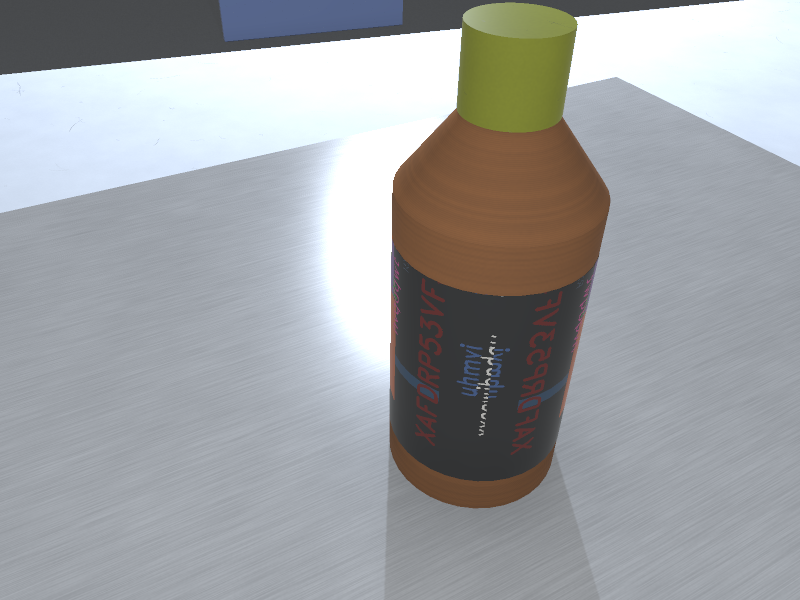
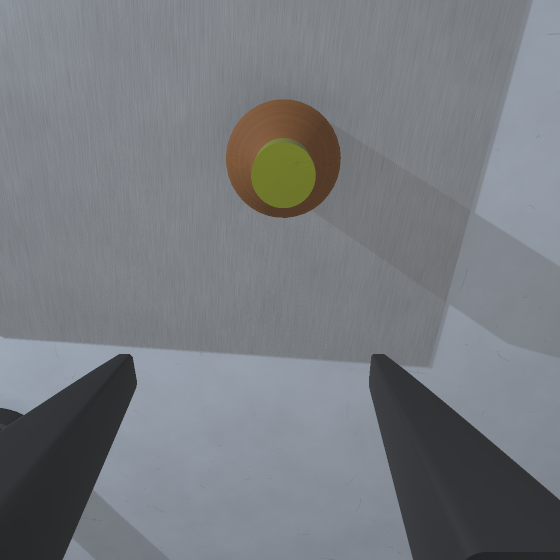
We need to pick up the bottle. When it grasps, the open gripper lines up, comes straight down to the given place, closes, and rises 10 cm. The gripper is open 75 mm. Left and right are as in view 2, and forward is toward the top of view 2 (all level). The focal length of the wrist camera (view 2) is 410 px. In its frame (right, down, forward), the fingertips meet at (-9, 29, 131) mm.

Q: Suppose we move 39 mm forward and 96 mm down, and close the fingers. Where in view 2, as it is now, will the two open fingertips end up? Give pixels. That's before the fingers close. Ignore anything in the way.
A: (188, 187) and (339, 187)

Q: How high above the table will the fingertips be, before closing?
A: 131 mm

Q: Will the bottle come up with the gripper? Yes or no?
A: Yes

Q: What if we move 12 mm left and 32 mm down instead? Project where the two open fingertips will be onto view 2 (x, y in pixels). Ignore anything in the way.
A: (131, 320) and (323, 319)

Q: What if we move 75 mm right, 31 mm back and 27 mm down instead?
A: (350, 393) and (534, 393)

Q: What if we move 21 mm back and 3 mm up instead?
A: (140, 427) and (366, 427)

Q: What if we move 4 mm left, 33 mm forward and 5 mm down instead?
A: (111, 267) and (362, 266)

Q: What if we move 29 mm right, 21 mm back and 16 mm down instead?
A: (232, 391) and (433, 391)

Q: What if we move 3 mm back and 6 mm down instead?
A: (141, 366) and (365, 366)

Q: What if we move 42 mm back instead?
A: (151, 466) and (359, 467)

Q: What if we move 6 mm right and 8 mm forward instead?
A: (151, 348) and (392, 348)
